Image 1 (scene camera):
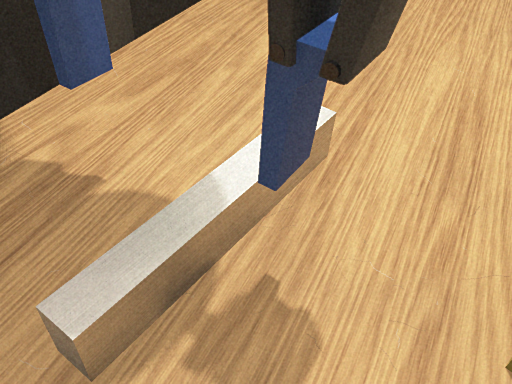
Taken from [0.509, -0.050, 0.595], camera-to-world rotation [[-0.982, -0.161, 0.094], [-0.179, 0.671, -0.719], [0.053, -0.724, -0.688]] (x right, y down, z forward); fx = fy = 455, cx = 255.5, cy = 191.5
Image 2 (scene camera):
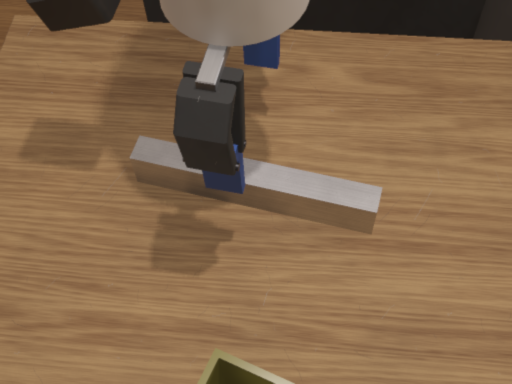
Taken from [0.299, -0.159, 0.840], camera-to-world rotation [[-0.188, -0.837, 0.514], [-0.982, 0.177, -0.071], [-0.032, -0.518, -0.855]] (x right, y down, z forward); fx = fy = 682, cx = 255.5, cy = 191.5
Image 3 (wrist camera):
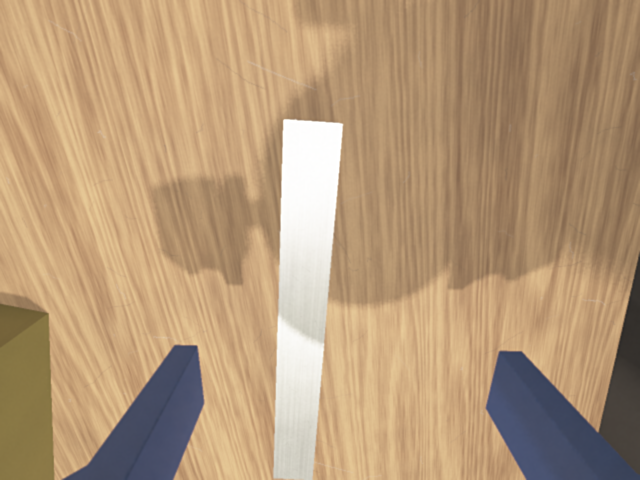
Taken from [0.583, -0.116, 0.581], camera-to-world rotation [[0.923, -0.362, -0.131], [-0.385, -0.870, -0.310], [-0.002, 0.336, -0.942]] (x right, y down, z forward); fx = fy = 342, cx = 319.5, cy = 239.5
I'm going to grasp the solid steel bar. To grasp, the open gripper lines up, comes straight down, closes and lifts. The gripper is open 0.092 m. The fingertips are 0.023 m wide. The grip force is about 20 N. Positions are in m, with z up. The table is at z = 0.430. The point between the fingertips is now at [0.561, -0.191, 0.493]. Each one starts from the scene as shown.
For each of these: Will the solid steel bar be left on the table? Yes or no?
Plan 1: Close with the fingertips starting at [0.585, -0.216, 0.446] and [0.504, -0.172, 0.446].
No
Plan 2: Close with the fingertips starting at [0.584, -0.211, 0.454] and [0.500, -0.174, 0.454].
No
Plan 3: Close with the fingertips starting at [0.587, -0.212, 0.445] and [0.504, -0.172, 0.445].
No
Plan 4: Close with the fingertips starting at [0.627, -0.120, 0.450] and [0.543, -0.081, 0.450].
Yes
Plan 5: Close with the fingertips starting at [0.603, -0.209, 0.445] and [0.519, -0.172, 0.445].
No
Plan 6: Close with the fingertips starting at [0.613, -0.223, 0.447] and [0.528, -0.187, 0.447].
No
